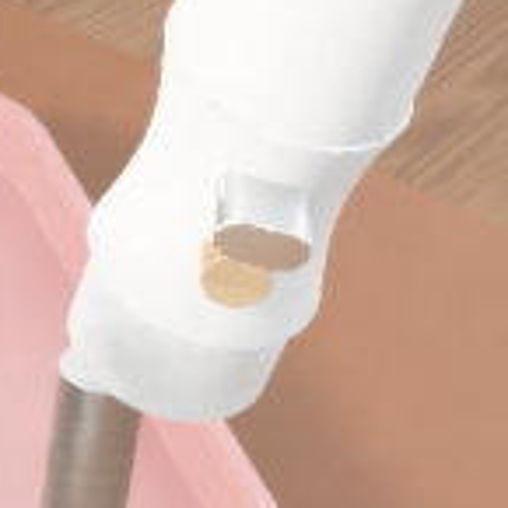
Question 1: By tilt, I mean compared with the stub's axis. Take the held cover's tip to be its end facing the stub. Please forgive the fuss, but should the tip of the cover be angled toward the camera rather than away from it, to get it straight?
Yes

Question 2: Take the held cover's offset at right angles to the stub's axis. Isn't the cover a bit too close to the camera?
Yes

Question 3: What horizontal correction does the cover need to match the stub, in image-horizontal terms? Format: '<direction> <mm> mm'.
left 5 mm

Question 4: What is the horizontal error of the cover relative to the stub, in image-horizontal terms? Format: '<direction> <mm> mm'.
right 5 mm

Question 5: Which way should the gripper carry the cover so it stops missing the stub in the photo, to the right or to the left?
It should carry it to the left.

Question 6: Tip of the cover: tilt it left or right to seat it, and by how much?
Right by 10°
